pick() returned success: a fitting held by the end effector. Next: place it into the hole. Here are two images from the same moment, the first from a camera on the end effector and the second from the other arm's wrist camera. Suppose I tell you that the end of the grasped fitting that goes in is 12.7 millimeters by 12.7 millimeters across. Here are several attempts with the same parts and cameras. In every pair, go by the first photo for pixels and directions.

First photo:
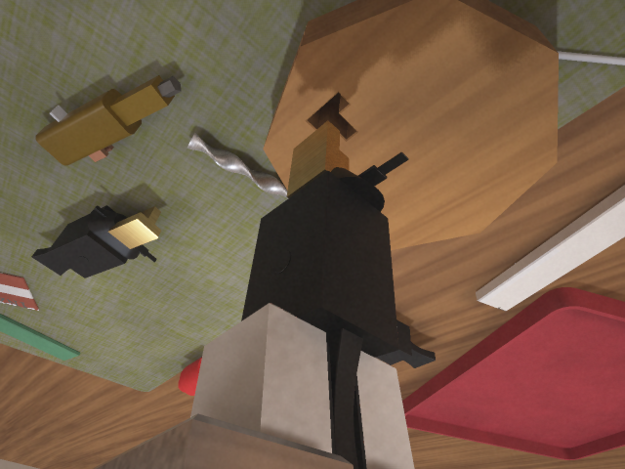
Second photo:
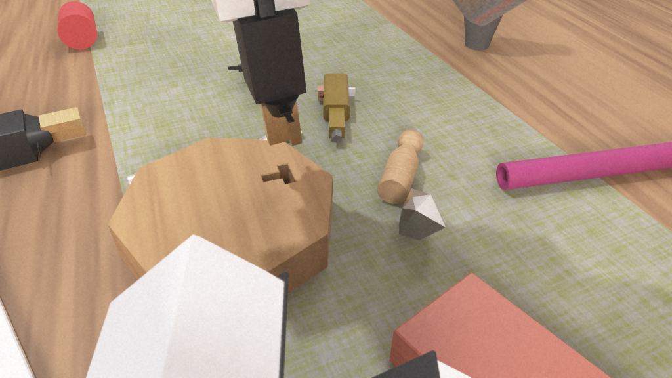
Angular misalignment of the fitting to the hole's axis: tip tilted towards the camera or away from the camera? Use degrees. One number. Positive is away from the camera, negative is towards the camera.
-4
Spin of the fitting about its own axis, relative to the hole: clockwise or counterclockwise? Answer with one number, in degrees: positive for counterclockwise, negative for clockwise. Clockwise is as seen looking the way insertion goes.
0
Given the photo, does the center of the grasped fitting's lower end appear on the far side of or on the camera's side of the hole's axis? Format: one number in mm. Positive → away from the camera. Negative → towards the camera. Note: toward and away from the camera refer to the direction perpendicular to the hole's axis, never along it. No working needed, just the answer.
-3.2
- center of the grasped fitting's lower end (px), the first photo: [327, 148]
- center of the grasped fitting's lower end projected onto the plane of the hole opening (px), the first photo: [331, 111]
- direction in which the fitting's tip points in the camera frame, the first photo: [0.06, -0.77, 0.63]
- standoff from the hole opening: 18.9 mm

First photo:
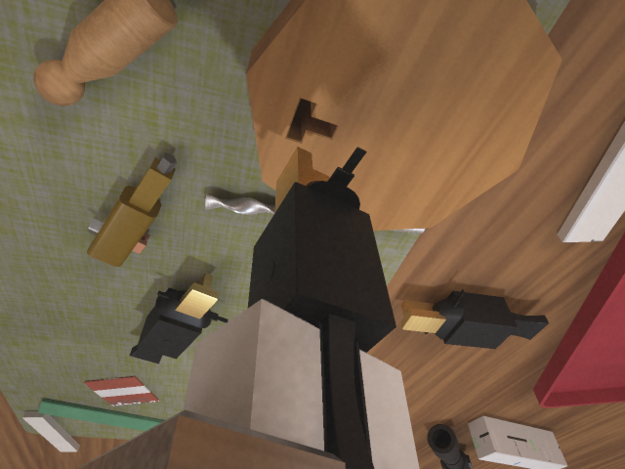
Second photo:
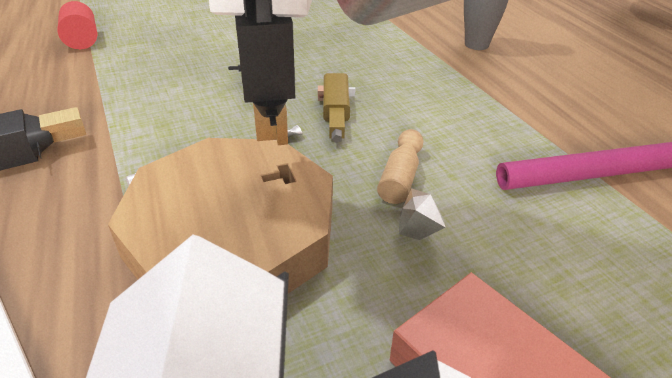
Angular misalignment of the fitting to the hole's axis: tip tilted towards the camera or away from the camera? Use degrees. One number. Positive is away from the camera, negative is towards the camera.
2
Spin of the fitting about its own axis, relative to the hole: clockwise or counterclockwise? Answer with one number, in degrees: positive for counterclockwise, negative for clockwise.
-9
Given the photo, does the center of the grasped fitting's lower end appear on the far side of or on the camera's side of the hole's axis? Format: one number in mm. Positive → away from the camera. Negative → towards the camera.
5.9
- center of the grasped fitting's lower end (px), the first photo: [306, 172]
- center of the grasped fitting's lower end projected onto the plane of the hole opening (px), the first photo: [305, 143]
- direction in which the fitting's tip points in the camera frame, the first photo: [-0.04, -0.67, 0.74]
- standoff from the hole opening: 15.6 mm

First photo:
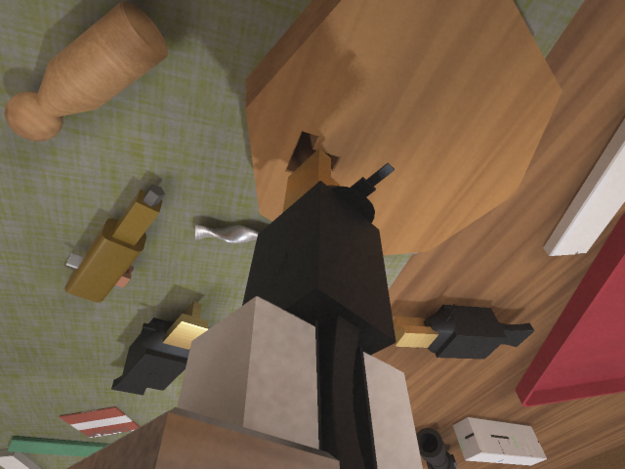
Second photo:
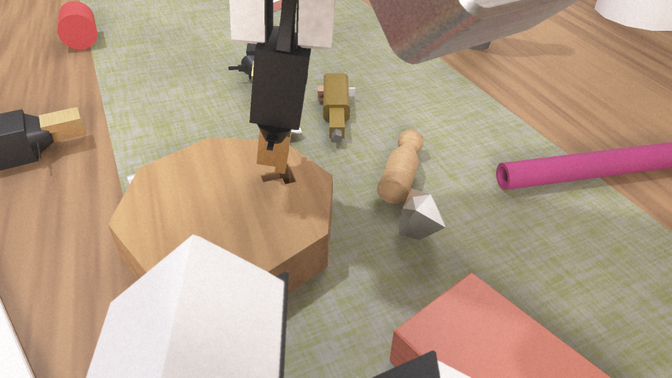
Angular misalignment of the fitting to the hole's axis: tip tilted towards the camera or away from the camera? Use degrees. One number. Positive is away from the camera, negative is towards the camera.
5
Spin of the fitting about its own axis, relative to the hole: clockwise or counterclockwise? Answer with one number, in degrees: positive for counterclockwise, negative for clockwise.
-22
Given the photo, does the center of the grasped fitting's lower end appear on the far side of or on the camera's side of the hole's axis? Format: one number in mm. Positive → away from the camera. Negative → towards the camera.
2.5
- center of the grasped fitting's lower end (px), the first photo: [319, 175]
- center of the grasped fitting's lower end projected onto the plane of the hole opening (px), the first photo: [317, 165]
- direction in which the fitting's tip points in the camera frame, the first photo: [0.04, -0.65, 0.76]
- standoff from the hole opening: 5.3 mm

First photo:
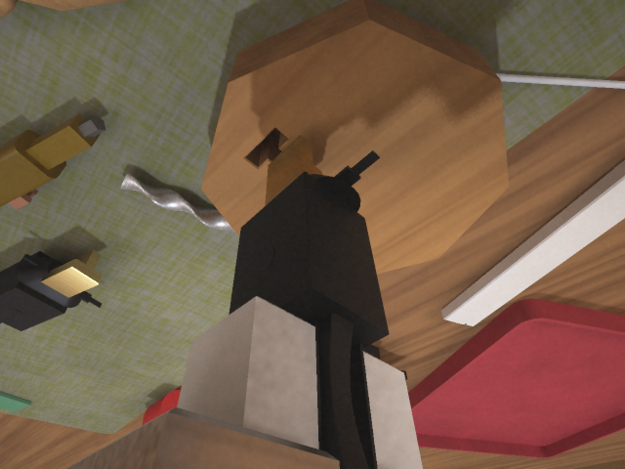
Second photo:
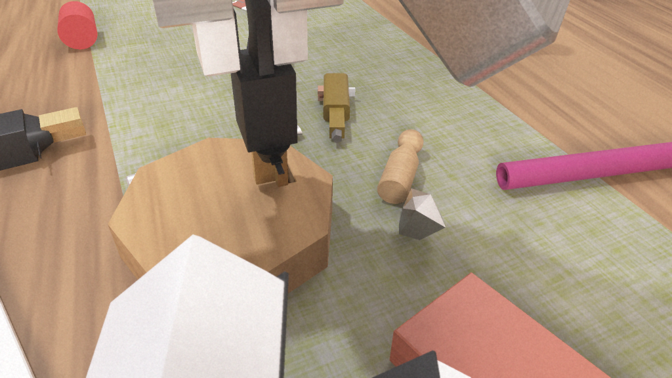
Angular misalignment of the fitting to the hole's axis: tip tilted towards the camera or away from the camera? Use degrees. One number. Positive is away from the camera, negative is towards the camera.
3
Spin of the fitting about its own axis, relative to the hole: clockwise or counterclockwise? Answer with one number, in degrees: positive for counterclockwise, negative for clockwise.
0
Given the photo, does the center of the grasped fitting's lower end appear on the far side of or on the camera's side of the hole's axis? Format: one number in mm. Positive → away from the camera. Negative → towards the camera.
-1.1
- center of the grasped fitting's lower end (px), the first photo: [300, 162]
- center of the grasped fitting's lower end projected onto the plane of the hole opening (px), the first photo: [301, 156]
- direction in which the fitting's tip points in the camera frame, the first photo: [-0.04, -0.69, 0.72]
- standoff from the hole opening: 2.9 mm

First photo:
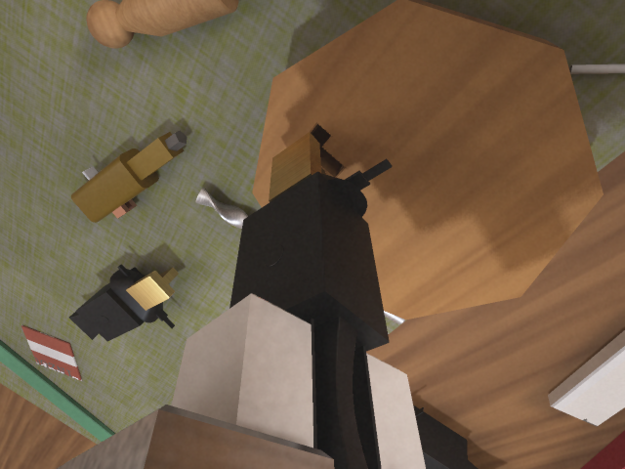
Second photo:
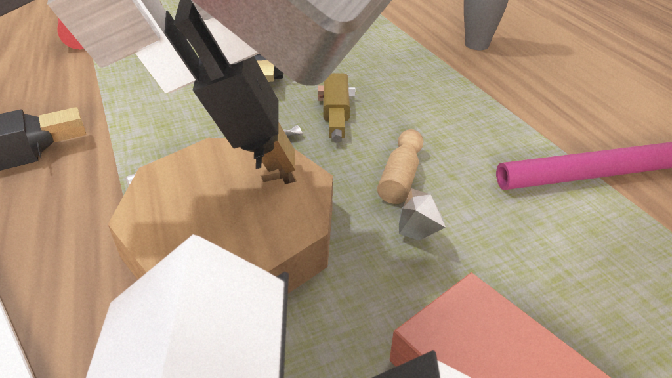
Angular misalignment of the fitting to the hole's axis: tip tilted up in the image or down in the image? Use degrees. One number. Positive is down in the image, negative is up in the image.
-12
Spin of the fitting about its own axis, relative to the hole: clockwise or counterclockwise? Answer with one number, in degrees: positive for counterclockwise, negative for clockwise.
-17
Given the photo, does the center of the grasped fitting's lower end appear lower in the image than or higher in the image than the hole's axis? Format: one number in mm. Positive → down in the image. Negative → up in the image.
-0.3
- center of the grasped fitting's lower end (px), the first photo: [305, 159]
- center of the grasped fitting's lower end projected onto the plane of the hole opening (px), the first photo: [309, 155]
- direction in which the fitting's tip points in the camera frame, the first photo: [-0.02, -0.71, 0.71]
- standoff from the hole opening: 3.7 mm
